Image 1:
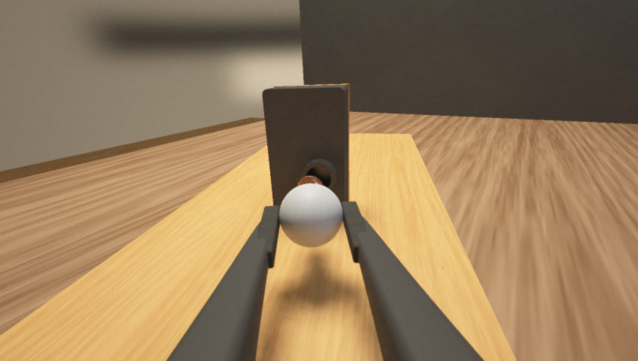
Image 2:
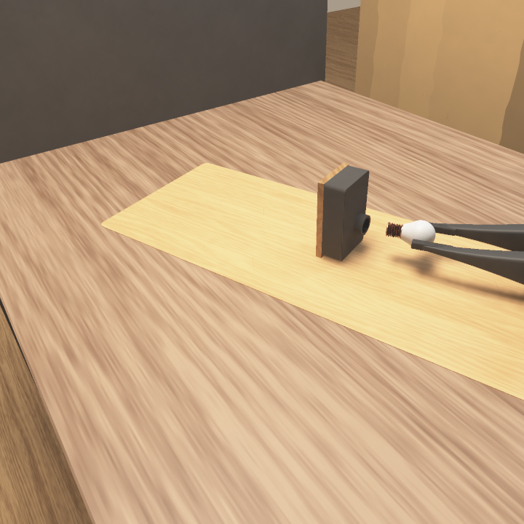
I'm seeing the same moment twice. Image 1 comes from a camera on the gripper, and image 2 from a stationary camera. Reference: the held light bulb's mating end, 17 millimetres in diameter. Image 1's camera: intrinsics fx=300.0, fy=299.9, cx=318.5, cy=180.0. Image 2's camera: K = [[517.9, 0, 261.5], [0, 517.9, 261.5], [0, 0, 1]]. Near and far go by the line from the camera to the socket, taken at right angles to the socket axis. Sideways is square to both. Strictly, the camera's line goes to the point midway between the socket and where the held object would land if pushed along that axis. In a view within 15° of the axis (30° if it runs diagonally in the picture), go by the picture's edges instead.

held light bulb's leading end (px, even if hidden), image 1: (309, 187)
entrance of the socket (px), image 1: (318, 179)
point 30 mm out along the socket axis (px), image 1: (308, 196)
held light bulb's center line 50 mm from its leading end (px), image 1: (311, 228)
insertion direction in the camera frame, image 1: [0.19, -0.35, 0.92]
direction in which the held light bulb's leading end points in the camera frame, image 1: [-0.05, -0.35, 0.93]
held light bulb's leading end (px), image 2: (387, 229)
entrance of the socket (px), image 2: (365, 225)
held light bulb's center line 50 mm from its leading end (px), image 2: (432, 236)
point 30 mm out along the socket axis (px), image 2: (390, 232)
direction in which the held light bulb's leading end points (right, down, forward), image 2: [-0.93, -0.19, 0.32]
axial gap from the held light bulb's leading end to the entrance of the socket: 26.0 mm
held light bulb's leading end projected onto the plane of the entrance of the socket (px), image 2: (366, 222)
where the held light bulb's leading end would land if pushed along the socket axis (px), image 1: (317, 174)
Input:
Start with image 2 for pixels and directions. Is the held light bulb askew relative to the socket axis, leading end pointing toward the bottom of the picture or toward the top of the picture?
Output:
down
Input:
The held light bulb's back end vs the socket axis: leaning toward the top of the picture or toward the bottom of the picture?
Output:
up
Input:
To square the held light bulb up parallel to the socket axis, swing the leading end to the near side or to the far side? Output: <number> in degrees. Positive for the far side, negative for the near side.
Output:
12
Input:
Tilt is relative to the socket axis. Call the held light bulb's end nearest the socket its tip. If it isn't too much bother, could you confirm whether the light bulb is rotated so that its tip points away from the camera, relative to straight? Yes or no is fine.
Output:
No
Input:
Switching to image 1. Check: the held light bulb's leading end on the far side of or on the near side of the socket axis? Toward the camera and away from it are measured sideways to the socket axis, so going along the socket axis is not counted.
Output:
near side
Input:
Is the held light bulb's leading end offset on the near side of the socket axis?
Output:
yes
